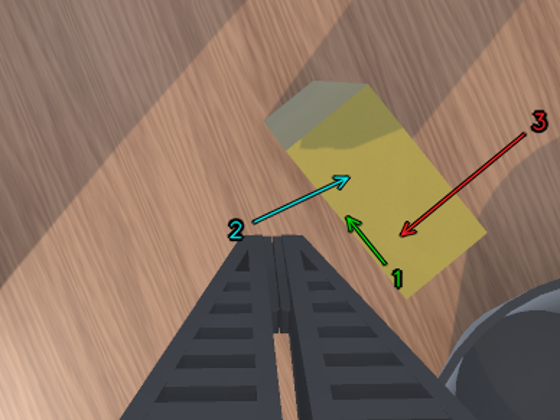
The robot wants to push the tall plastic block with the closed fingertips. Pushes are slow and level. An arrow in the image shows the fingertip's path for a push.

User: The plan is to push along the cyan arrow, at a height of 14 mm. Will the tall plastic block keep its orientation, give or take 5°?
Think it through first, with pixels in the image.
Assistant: The push goes from (254, 222) to (347, 177).
In the image, it goes mostly right.
The center of mass is at (348, 163). Projected to the push's height, it's at (330, 150).
The push's line passes below the center of mass.
Pushing right, below the center of mass, turns it counterclockwise.
Answer: No
